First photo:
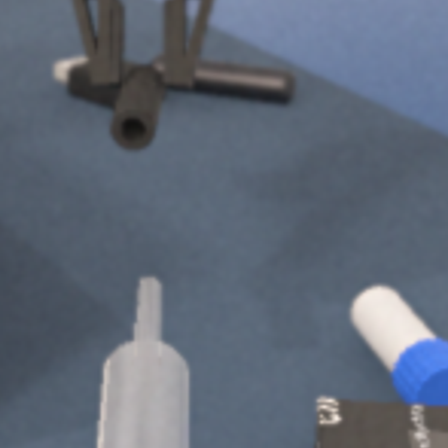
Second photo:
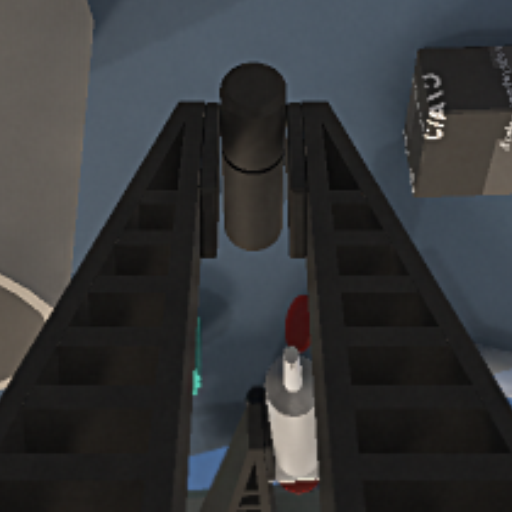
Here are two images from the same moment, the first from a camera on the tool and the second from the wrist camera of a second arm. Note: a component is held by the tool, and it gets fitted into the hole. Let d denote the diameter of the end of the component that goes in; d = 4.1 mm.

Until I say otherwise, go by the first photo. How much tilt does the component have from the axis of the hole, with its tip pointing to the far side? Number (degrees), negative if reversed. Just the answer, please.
-9
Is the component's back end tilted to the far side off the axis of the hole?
Yes
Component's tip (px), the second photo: x=291, y=355
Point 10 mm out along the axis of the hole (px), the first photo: x=128, y=143
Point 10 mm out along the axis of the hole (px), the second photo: x=253, y=255
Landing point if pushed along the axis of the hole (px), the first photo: x=170, y=163
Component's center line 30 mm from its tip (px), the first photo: x=145, y=397
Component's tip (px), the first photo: x=149, y=285
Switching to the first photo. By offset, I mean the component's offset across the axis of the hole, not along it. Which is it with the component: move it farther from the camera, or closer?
Move it closer to the camera, 5.5 mm.
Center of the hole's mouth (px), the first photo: x=132, y=129
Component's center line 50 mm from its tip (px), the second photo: x=294, y=411
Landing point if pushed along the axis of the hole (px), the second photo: x=299, y=183
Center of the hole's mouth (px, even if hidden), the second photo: x=253, y=224
